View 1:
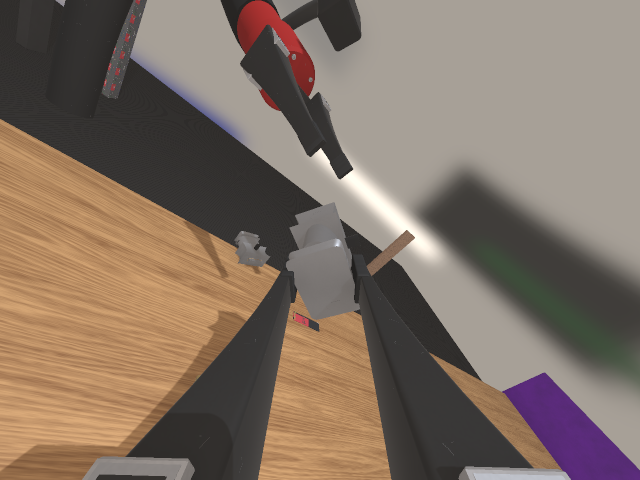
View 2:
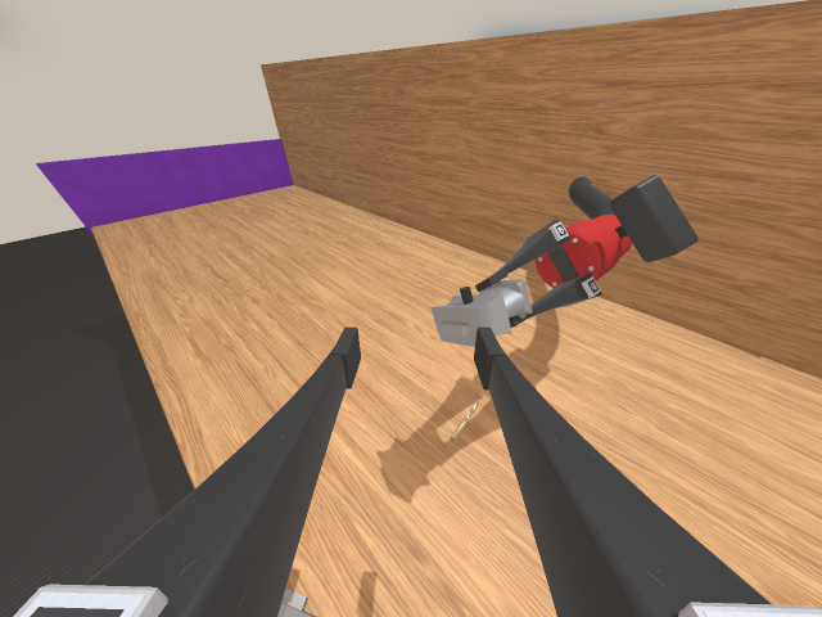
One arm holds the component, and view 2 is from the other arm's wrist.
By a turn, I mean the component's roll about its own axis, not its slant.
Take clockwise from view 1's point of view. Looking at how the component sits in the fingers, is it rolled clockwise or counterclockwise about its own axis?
Counterclockwise
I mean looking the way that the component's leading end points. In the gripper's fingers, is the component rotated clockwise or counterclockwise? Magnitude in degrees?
Counterclockwise, 19°
